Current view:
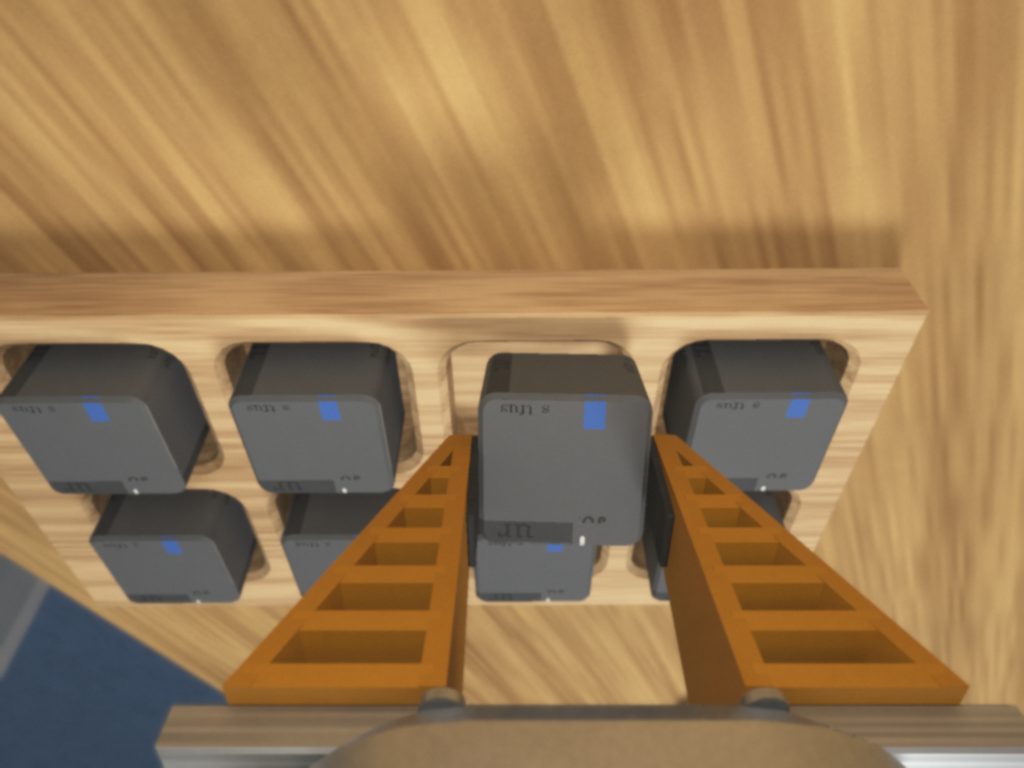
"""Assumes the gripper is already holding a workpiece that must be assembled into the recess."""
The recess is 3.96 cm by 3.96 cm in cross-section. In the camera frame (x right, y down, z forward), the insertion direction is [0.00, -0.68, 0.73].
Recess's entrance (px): [535, 413]
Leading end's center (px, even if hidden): [559, 421]
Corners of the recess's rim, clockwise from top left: [443, 347], [630, 346], [614, 468], [454, 469]
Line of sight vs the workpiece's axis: 24°
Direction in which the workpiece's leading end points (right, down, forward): [0.03, -0.36, 0.93]
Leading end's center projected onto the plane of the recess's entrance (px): [557, 396]
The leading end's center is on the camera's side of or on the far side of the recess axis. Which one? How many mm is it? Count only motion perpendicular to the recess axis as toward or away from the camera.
Camera's side, 4.9 mm
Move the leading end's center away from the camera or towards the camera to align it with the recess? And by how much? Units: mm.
Away, 4.9 mm
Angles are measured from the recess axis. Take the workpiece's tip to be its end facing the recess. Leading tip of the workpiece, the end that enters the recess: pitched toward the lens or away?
Away
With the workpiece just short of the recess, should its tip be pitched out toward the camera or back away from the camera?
Out toward the camera
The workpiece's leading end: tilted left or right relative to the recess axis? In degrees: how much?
Right, 1°
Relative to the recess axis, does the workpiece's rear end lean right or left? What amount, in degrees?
Left, 1°
